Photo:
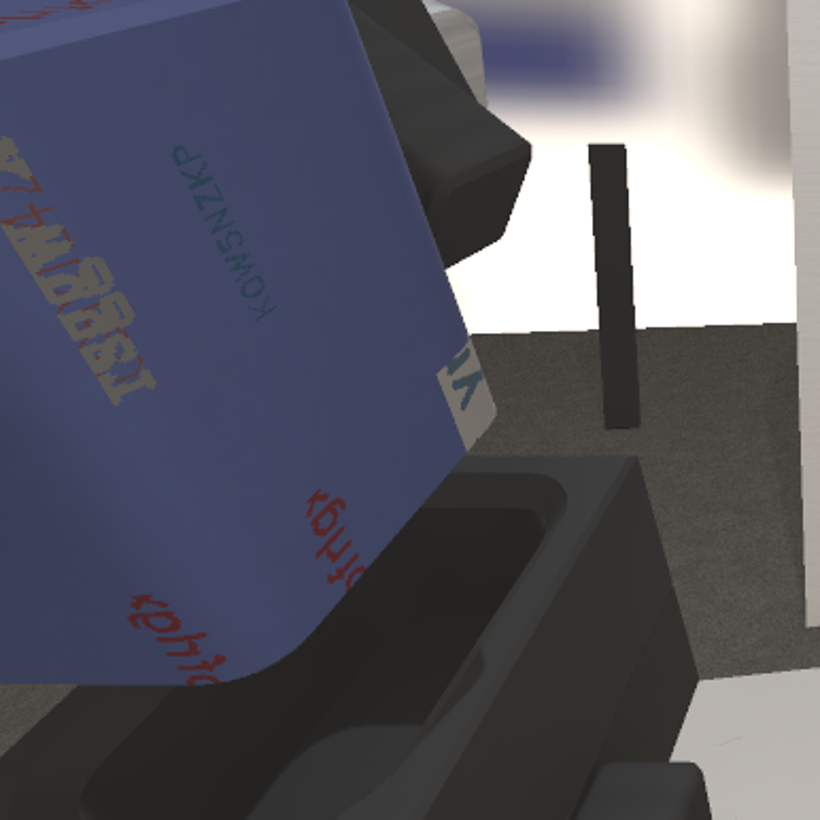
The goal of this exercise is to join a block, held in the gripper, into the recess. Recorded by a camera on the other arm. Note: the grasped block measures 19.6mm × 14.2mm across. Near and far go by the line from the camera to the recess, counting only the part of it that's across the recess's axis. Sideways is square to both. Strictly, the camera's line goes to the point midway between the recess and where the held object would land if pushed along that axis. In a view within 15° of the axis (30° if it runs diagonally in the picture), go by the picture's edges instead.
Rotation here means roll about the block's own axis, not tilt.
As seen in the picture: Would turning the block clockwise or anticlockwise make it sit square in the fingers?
Clockwise
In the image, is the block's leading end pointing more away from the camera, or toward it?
Away
